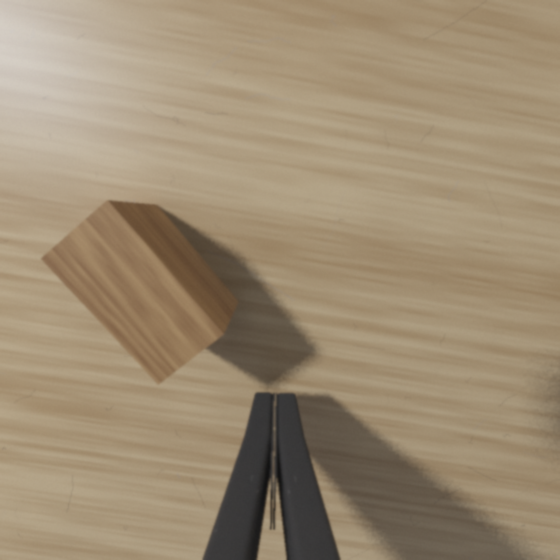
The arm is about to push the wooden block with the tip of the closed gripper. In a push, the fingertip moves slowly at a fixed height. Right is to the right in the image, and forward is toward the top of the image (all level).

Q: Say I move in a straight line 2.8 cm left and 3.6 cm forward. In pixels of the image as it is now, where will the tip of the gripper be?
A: [189, 313]

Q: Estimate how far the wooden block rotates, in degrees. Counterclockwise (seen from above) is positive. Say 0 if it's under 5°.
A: 0
